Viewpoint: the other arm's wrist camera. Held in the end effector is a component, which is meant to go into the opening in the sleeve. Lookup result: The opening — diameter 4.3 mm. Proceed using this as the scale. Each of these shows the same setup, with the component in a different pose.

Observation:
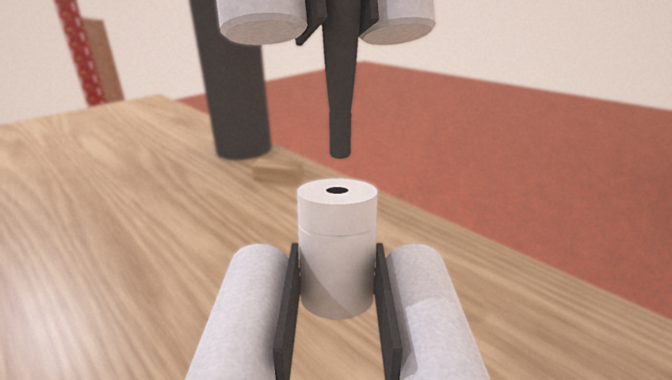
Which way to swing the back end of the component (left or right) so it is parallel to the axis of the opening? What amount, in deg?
0 degrees
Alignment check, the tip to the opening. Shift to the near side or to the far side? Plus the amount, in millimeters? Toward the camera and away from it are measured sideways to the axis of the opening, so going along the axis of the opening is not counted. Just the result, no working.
1 mm to the far side
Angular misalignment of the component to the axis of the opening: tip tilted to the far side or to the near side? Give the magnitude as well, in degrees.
17 degrees to the far side
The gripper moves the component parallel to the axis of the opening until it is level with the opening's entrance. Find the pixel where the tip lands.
(340, 192)
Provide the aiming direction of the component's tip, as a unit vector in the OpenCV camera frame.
[0.00, 0.81, 0.59]

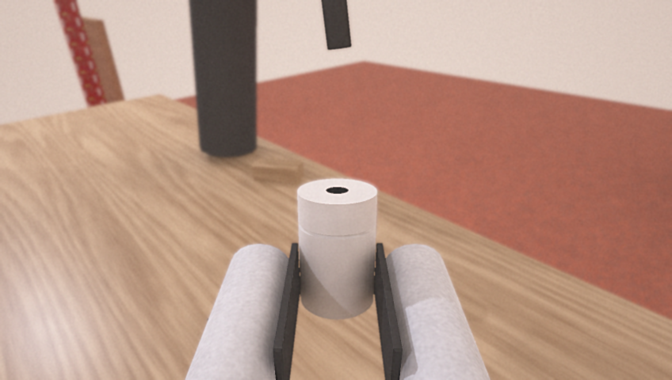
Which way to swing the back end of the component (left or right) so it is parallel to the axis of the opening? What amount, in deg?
7 degrees right
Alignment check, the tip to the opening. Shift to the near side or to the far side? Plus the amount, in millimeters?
6 mm to the far side
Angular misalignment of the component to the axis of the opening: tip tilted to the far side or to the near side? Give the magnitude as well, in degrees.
3 degrees to the far side
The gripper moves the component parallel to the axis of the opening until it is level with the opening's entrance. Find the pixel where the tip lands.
(339, 201)
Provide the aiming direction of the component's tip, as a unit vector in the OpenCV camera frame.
[0.12, 0.92, 0.37]

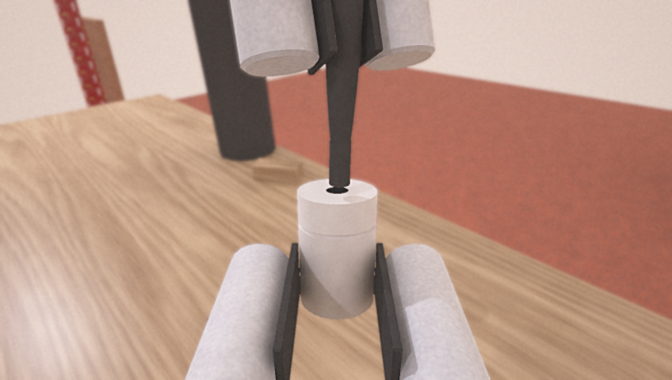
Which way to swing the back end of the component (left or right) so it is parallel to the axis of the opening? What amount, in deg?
1 degree left
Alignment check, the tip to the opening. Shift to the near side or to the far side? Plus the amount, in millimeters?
3 mm to the far side
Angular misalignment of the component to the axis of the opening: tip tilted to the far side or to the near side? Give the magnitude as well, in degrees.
2 degrees to the far side
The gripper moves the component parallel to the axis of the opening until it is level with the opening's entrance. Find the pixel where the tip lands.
(339, 195)
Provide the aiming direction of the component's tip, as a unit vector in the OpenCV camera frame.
[-0.02, 0.93, 0.36]

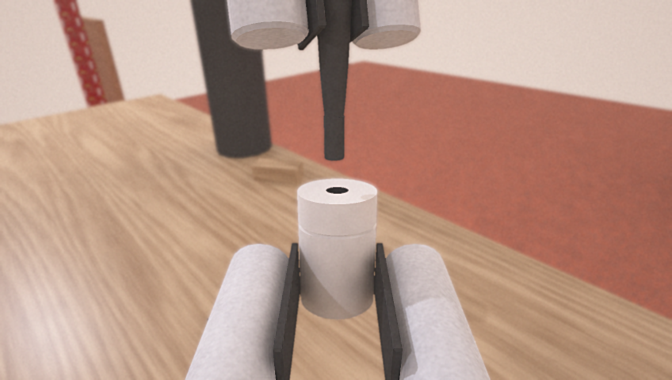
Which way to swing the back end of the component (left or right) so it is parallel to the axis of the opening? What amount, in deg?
0 degrees
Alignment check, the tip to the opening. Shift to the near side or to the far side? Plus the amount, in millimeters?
1 mm to the near side
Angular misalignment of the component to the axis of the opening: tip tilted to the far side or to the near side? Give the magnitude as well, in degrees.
2 degrees to the far side
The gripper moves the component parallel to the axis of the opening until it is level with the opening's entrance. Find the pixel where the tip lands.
(334, 188)
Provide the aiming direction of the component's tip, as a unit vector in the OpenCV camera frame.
[0.00, 0.93, 0.37]

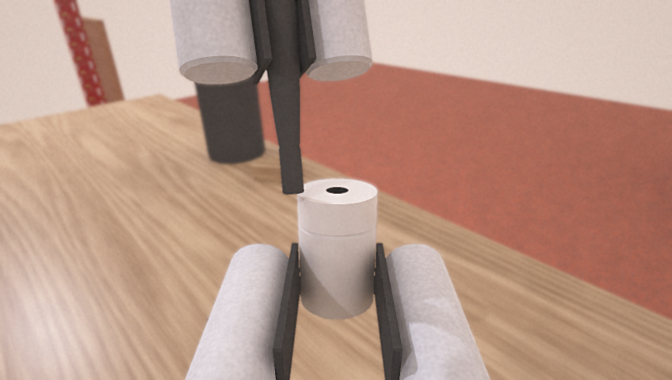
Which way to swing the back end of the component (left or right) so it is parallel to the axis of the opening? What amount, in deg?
3 degrees right
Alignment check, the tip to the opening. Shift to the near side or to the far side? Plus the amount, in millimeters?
4 mm to the far side
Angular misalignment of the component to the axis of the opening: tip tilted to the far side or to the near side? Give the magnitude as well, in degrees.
10 degrees to the near side
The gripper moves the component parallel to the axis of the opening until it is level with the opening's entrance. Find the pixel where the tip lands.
(293, 198)
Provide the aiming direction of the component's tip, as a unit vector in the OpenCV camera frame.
[0.06, 0.98, 0.17]

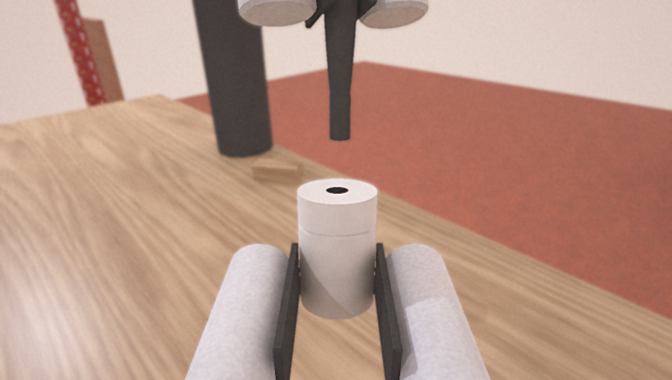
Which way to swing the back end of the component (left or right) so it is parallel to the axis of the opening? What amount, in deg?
0 degrees
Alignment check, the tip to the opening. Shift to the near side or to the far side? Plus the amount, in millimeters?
1 mm to the near side
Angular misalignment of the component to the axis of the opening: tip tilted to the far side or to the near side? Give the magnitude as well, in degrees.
0 degrees
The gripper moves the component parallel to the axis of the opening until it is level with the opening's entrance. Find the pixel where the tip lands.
(339, 188)
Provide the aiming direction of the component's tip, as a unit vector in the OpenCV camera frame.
[0.00, 0.94, 0.33]

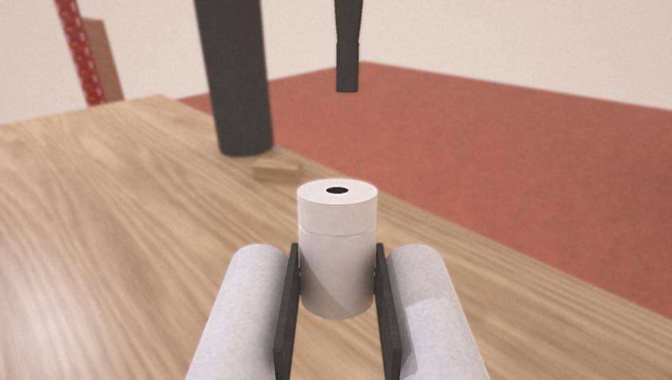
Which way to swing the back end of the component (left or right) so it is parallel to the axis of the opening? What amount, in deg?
1 degree left
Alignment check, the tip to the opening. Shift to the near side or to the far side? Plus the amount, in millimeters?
1 mm to the far side
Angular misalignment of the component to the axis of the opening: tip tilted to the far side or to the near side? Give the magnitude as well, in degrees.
0 degrees
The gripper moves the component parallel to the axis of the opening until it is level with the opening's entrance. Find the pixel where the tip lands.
(346, 192)
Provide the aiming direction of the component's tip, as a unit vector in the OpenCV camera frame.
[-0.01, 0.94, 0.33]

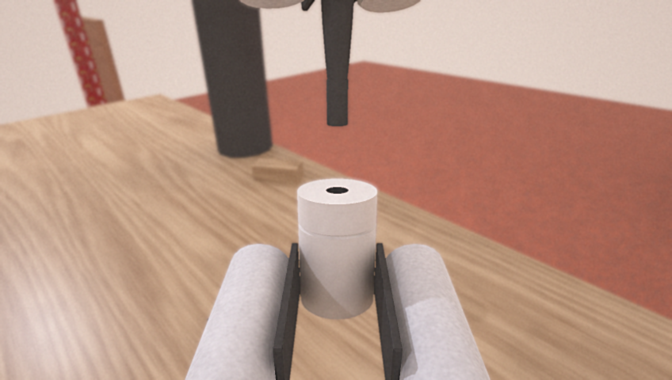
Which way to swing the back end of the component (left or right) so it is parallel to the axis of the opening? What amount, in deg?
0 degrees
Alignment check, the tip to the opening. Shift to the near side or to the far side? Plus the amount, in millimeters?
0 mm
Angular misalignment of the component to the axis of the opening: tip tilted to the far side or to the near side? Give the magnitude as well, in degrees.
0 degrees
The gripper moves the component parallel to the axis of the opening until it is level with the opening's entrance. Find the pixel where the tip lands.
(337, 190)
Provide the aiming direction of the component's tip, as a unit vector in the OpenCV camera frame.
[0.00, 0.94, 0.33]
